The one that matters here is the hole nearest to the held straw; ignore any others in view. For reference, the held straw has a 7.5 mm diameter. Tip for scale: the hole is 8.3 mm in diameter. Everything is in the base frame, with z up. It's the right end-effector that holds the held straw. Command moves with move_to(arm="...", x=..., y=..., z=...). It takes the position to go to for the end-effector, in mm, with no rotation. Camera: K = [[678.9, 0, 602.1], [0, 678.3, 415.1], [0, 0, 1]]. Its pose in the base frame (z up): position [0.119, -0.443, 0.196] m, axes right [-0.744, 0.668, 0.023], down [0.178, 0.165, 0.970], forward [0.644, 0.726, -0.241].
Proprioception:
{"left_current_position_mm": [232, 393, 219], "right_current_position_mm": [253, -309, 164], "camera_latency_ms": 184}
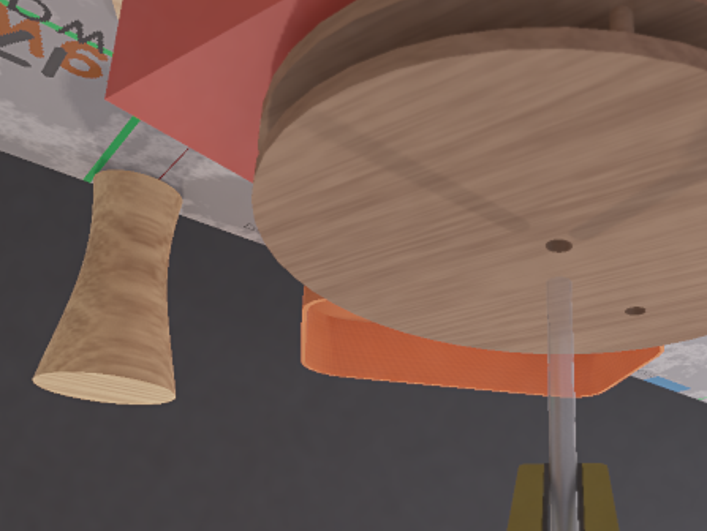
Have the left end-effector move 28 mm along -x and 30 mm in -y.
move_to(arm="left", x=204, y=363, z=219)
